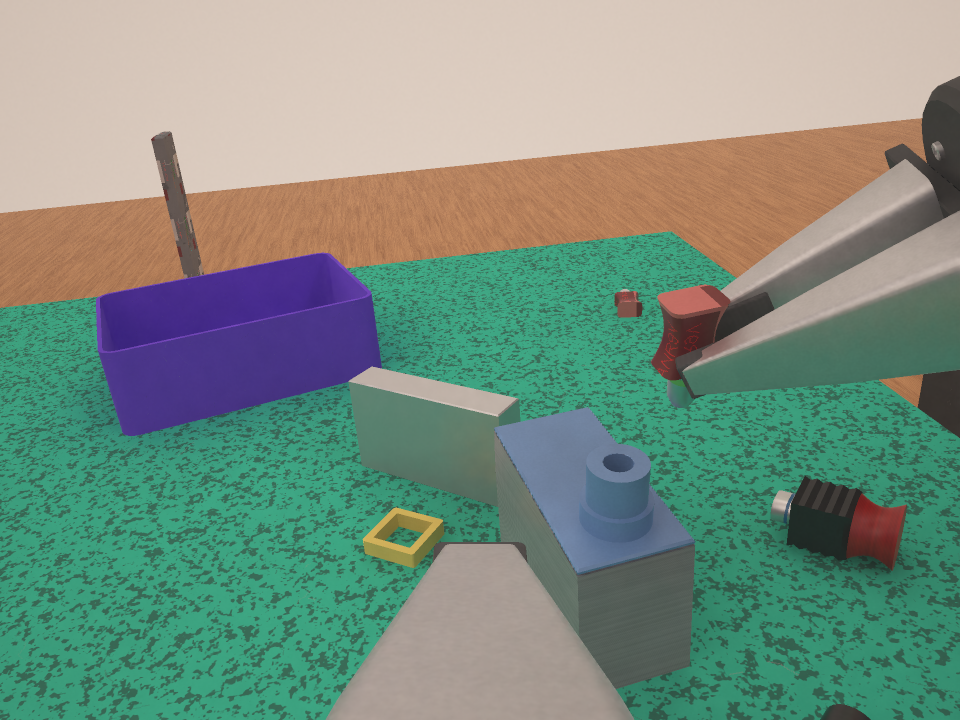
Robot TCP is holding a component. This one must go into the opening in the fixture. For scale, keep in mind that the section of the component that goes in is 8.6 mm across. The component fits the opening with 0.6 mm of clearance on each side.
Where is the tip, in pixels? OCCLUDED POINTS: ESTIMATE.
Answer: [680, 402]
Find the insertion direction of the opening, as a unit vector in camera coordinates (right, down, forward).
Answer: [0.05, 0.87, 0.50]
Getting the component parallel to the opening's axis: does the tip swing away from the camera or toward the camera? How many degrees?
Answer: toward, 5°
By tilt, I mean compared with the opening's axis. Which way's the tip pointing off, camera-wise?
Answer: Away from the camera.
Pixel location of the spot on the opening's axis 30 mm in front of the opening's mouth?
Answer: [622, 383]
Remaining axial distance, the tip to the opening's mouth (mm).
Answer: 27.8 mm
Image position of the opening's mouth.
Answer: [618, 462]
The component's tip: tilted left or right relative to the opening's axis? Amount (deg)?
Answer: left, 1°
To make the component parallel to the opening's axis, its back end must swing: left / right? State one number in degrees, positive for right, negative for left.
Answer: -1
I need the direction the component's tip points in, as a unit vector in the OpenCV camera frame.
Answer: [0.04, 0.82, 0.57]
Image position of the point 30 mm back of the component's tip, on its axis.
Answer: [691, 316]
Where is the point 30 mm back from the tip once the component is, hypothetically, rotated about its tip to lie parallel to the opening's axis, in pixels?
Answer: [688, 311]
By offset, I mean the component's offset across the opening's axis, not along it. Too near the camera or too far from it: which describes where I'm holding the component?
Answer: Too near the camera.
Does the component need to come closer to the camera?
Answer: No.
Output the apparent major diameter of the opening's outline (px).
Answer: 31 px
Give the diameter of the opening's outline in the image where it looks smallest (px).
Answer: 18 px
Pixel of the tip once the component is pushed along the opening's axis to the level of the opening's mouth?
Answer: [673, 476]
